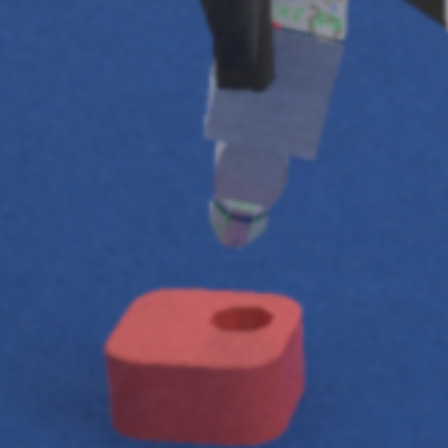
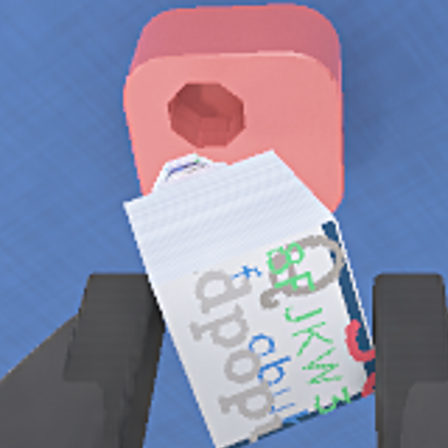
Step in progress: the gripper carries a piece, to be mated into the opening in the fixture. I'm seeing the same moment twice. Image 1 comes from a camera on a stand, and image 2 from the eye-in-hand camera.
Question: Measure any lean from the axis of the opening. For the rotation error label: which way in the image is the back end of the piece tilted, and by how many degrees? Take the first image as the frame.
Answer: Right, 12°
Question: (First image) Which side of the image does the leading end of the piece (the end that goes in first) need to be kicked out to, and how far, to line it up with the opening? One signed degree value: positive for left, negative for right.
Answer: -12°
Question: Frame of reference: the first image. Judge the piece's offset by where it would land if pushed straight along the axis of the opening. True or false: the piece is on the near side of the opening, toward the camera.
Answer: False
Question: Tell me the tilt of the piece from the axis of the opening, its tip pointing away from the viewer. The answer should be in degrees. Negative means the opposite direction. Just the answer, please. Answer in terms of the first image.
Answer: 22
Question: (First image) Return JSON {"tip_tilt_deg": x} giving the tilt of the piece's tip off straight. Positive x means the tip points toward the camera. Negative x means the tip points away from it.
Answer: {"tip_tilt_deg": -22}
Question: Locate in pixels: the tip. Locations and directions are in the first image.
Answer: x=233, y=236
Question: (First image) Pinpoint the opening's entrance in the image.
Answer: x=241, y=318
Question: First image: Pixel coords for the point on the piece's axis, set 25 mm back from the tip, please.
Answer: x=253, y=152
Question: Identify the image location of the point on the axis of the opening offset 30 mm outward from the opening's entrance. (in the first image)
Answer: x=234, y=193
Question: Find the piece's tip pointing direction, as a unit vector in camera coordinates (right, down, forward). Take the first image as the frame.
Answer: [-0.29, 0.61, 0.74]
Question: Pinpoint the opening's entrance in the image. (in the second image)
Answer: x=206, y=115
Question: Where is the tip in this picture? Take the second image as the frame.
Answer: x=186, y=181
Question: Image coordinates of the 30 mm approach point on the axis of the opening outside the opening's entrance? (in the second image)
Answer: x=188, y=213
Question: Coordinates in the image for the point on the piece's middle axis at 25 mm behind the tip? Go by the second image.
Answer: x=211, y=227
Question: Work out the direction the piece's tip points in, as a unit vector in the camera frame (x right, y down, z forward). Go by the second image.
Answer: [-0.29, -0.36, 0.89]
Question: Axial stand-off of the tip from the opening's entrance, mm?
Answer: 19 mm
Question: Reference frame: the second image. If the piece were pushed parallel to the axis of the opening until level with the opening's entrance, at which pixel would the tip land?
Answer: x=197, y=122
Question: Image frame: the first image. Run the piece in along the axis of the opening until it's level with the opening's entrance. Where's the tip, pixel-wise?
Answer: x=238, y=315
